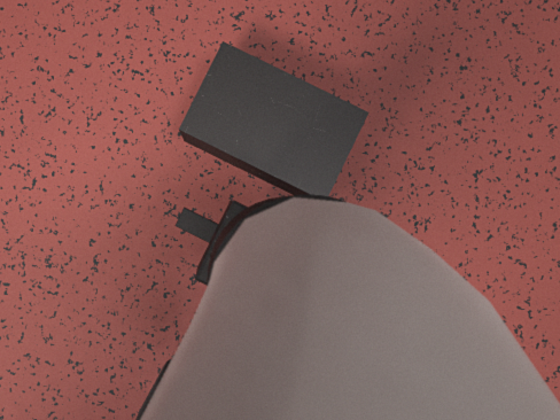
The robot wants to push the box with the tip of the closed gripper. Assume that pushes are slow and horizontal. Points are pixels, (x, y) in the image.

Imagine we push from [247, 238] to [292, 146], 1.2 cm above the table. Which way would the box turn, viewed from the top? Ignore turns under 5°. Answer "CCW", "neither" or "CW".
CCW
